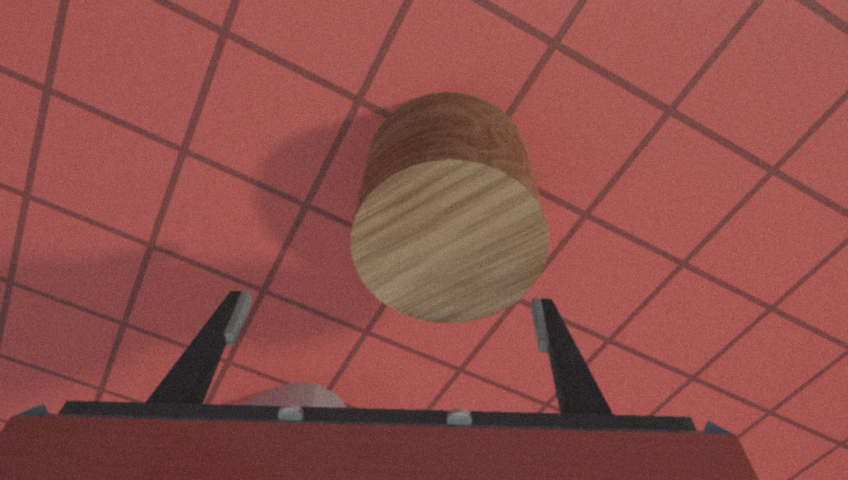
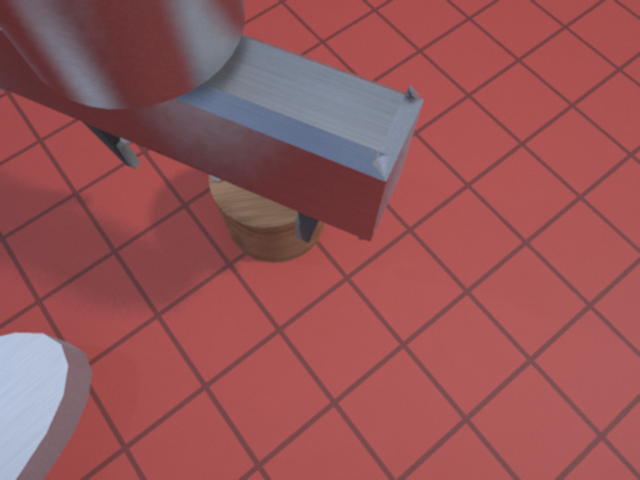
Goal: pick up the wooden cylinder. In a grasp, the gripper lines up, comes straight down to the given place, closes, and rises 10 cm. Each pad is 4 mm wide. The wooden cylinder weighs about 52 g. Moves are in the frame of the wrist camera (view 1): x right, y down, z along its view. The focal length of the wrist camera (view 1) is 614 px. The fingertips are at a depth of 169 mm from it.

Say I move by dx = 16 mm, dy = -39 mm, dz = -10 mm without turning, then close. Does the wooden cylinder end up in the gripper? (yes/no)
no

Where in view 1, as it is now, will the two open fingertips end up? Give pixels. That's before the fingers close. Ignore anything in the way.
[303, 149] and [600, 156]

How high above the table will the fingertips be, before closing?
27 mm

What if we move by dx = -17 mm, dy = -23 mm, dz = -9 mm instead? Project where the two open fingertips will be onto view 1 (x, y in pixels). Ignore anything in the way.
[176, 209] and [471, 216]

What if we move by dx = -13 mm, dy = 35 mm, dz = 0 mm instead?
[203, 422] and [483, 430]
